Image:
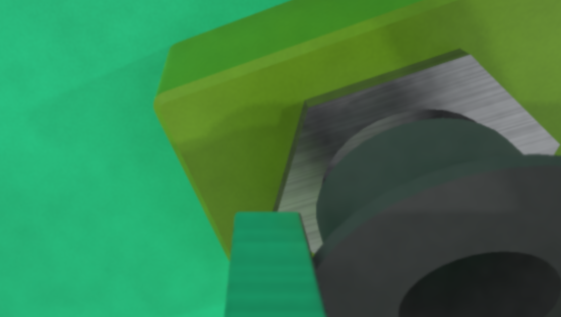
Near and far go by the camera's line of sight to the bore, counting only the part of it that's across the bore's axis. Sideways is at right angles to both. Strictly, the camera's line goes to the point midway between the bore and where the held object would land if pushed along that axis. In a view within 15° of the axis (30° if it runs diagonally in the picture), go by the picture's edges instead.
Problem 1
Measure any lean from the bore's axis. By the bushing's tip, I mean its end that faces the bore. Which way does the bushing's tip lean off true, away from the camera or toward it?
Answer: Toward
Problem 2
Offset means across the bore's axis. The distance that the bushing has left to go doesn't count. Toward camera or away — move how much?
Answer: 9.6 mm away from the camera.
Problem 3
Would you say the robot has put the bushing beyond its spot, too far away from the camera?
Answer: No
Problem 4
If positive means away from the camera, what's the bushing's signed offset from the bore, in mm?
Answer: -9.6 mm
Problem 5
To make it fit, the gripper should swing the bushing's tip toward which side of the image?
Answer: Left
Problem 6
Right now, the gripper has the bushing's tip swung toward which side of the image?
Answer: Right
